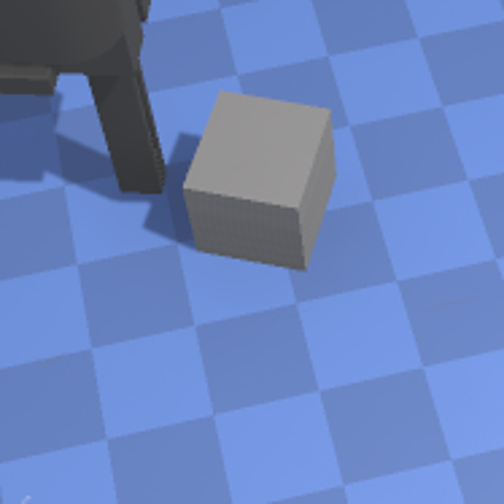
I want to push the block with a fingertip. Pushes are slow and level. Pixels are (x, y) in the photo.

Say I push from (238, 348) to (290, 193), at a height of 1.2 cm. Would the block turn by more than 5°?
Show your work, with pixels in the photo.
In the photo, it goes mostly up.
The center of mass is at (263, 181). Projected to the push's height, it's at (263, 187).
The push's line passes right of the center of mass.
Pushing up, right of the center of mass, turns it counterclockwise.
Answer: Yes.
